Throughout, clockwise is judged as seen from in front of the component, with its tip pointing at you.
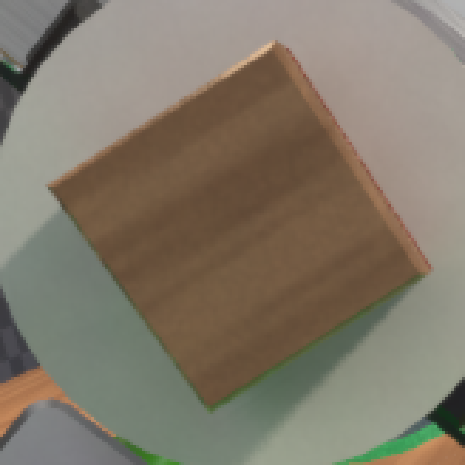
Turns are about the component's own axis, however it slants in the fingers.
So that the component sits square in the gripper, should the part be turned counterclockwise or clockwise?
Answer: Counterclockwise

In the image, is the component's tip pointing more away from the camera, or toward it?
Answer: Toward
